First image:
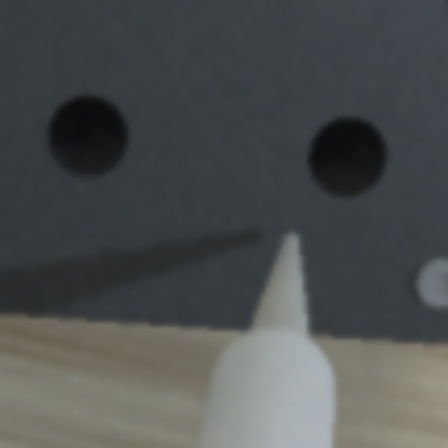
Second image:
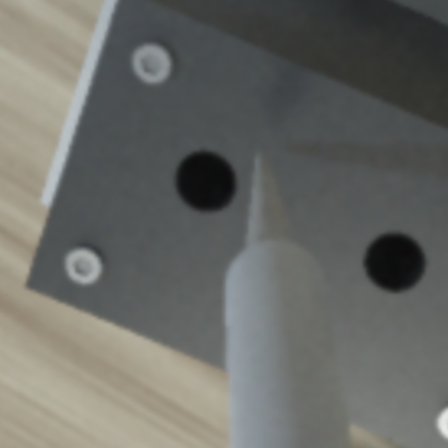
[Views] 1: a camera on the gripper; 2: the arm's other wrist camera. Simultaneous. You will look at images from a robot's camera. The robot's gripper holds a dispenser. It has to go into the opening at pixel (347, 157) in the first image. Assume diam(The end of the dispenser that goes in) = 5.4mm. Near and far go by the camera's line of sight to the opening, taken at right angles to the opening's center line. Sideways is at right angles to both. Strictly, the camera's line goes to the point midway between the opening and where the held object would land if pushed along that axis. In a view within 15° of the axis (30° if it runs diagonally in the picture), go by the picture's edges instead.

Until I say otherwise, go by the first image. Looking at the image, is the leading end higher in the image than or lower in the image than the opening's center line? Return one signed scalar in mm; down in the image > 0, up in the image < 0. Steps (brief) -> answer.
Leading end at (291, 239), opening at (347, 157)
Gap along the axis ≈ 4.1 mm
Pushed straight in, it lands at (284, 228)
Its miss has a component of 70.2 px down in the image
Scale that way ≈ 12.23 px/mm
Offset = 70.2 / 12.23 = 5.7 mm
=> 5.7
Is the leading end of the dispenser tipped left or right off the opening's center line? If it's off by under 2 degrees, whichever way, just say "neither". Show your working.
Leading end at (291, 239)
30 mm back along its center line: (276, 355)
If it were straight, that would be at (354, 335)
The difference has a component of 76.1 px left
At about 14.23 px/mm, that's 76.1 / 14.23 = 5.3 mm
Its tail end leans asin(5.3 / 30) = 10° that way, so its leading end points right
=> right
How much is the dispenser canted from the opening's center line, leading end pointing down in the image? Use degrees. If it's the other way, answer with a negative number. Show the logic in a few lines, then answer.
Leading end at (291, 239)
30 mm back along its center line: (276, 355)
If it were straight, that would be at (354, 335)
The difference has a component of 19.0 px down in the image
At about 14.15 px/mm, that's 19.0 / 14.15 = 1.3 mm
Its tail end leans asin(1.3 / 30) = 2° that way, so its leading end points up in the image
=> -2
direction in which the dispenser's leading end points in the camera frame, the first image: [0.07, -0.43, 0.90]
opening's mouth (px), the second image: (206, 182)
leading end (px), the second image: (261, 156)
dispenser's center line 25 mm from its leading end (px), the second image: (270, 239)
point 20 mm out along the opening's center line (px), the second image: (168, 245)
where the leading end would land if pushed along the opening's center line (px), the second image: (267, 145)
